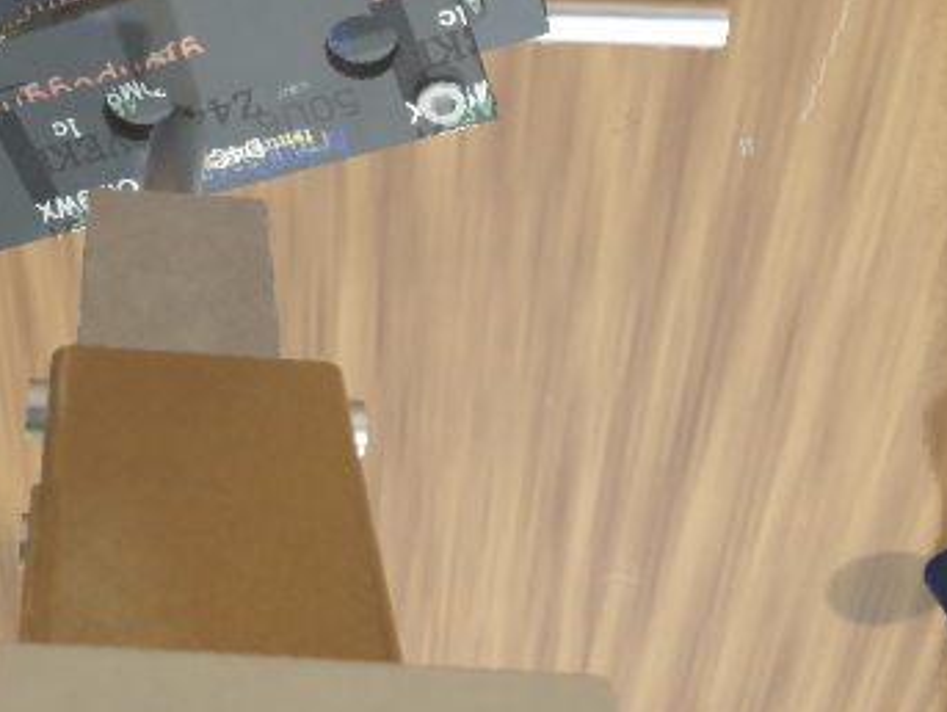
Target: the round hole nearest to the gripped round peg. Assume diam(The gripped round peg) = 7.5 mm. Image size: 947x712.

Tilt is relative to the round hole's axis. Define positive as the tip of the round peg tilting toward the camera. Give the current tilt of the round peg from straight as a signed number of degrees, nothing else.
-3

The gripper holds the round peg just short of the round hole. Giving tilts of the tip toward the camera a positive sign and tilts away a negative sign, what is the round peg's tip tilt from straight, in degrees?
-3°

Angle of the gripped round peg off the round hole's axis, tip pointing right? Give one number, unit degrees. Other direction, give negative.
0

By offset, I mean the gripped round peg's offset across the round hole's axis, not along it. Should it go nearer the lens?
Yes

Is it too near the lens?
No
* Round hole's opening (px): (137, 111)
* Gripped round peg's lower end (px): (177, 140)
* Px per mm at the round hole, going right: 7.8
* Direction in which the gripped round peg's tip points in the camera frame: [0.09, -0.53, 0.85]
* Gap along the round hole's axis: 3.0 mm
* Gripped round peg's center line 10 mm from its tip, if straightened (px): (169, 186)
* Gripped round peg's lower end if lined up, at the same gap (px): (134, 124)
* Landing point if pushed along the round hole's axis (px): (180, 127)
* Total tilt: 3°
